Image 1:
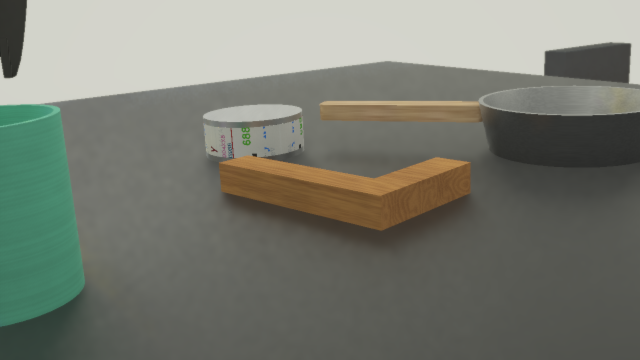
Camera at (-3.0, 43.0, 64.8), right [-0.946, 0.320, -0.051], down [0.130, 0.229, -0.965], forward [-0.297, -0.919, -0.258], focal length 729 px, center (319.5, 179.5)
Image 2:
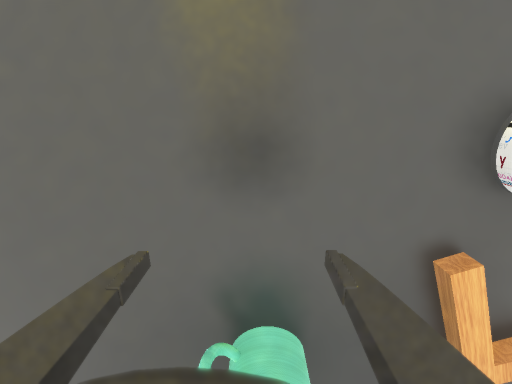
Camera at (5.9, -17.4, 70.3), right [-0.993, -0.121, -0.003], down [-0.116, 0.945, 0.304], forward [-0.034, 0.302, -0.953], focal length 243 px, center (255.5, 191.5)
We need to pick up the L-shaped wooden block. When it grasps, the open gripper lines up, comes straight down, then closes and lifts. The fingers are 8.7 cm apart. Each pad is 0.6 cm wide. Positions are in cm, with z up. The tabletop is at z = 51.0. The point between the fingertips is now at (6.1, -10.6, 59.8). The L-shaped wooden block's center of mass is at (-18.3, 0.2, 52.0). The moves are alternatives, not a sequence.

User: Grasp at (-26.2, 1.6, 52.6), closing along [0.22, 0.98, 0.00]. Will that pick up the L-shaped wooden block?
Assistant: No.

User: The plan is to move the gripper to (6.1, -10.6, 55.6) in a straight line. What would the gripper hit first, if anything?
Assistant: Nothing

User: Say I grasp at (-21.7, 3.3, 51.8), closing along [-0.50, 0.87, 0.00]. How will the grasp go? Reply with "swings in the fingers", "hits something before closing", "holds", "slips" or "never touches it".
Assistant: holds

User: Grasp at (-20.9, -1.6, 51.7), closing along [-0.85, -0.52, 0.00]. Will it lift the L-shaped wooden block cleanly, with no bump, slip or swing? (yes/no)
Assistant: no

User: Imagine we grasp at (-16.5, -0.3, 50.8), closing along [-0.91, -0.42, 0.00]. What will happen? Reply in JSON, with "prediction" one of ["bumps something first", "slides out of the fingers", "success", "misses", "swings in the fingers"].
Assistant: {"prediction": "bumps something first"}

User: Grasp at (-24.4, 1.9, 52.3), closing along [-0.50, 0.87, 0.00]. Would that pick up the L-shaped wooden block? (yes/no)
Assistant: yes

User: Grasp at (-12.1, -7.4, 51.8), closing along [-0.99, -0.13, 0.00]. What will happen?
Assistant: A finger catches its edge, and pushes it aside.

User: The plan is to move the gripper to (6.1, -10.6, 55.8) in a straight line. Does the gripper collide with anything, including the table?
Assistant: No

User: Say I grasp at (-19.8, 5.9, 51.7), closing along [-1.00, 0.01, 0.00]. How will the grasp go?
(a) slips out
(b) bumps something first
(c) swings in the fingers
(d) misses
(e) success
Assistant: a

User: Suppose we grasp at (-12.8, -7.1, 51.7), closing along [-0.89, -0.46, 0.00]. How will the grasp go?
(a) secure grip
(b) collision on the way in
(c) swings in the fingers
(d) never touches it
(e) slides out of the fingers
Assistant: a

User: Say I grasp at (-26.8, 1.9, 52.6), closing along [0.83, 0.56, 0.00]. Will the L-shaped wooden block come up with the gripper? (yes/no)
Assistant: no

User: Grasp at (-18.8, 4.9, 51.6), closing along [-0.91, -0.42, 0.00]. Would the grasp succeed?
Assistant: No
